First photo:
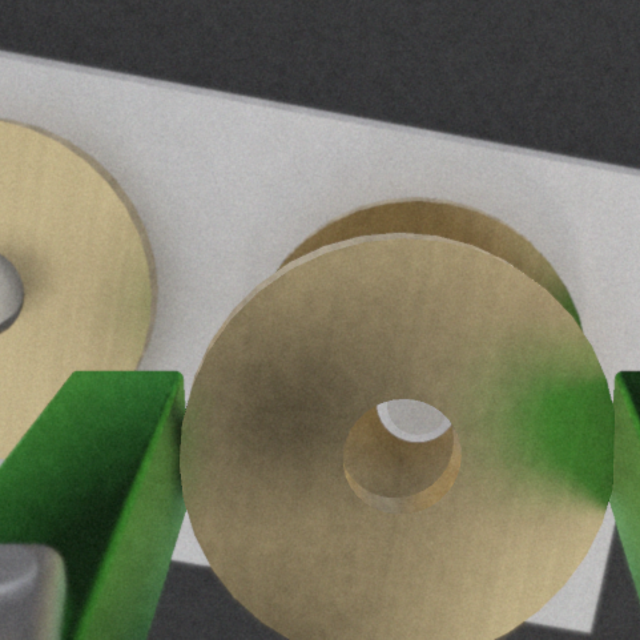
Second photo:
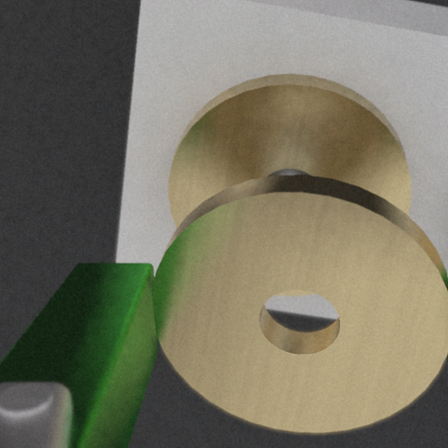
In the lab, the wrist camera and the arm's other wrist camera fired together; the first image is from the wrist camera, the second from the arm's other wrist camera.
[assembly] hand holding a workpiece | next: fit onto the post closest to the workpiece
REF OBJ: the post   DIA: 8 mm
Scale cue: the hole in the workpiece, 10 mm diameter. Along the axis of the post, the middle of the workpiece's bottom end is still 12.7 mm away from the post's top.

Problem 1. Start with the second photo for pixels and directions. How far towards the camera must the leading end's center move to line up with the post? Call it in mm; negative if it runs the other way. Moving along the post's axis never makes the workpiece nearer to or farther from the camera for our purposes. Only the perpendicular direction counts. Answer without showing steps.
0.1

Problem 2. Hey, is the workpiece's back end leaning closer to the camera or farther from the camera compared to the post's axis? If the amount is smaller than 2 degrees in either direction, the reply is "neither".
neither

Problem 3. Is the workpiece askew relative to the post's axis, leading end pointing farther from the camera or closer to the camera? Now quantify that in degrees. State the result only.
1 degree closer

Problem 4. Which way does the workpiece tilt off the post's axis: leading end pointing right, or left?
Right

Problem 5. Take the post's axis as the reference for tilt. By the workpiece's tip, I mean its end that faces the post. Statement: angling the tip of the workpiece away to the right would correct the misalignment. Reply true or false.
false
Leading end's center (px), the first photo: (397, 442)
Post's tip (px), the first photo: (417, 405)
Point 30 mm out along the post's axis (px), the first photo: (423, 513)
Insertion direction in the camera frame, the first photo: [0.00, -0.17, 0.99]
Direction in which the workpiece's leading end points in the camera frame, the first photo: [-0.11, -0.15, 0.98]
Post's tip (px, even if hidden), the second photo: (288, 245)
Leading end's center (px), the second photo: (303, 301)
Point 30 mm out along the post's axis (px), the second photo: (285, 395)
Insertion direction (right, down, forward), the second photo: [0.00, -0.50, 0.87]
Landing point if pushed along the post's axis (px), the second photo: (303, 246)
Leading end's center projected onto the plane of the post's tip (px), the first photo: (397, 404)

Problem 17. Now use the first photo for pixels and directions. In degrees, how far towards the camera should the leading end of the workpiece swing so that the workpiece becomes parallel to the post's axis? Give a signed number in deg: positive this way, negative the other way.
1

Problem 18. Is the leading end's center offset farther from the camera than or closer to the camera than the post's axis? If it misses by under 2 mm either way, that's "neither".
neither

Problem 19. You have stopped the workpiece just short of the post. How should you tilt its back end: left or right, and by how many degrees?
Left, 6°

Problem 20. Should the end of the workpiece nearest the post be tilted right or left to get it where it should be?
right
